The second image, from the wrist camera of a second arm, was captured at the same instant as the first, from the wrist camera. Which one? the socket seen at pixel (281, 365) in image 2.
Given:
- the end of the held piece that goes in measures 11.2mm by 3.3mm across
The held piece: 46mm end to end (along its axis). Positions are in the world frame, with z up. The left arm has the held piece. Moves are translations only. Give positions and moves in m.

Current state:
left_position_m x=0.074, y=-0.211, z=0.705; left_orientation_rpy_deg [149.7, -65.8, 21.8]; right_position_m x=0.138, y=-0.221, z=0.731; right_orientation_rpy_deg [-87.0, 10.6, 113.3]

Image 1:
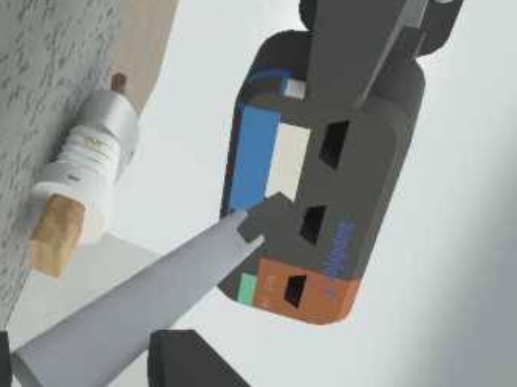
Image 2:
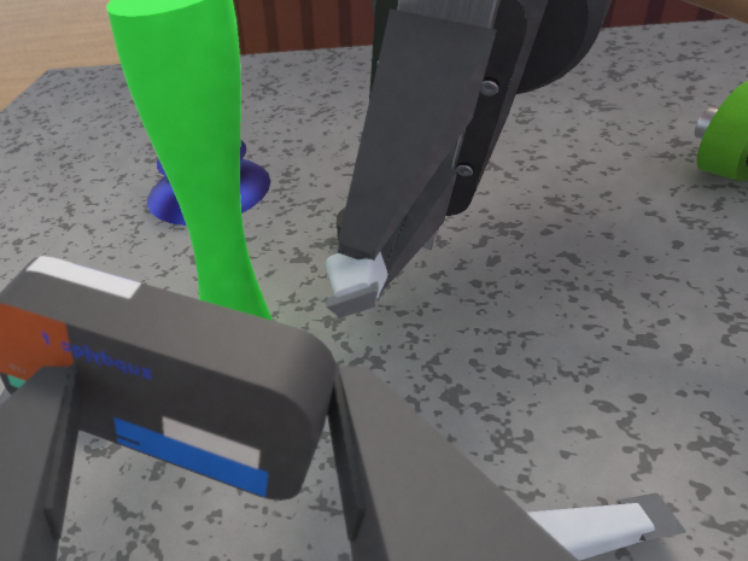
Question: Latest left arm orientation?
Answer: [149.7, -65.8, 21.8]

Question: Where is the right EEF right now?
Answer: x=0.138, y=-0.221, z=0.731

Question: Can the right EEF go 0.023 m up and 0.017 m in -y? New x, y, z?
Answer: x=0.138, y=-0.238, z=0.754
